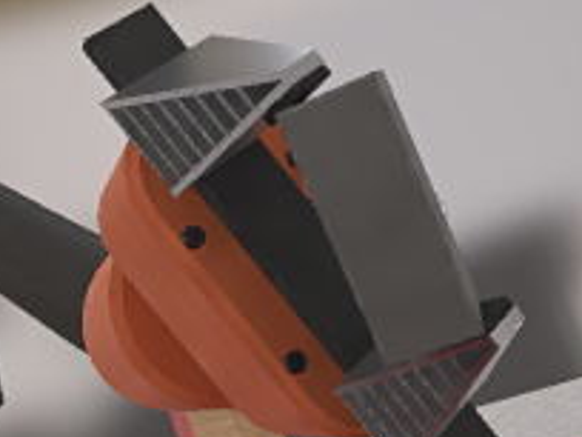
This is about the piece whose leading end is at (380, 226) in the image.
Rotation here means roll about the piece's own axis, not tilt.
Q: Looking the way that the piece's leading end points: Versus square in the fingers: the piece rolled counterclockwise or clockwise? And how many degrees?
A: Counterclockwise, 15°

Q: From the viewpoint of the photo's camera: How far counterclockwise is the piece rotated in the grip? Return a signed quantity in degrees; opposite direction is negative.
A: -15

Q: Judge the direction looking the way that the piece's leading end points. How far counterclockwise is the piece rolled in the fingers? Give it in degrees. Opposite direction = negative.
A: 15

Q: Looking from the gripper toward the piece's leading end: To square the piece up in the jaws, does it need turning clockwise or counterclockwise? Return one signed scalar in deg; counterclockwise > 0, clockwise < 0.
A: -15
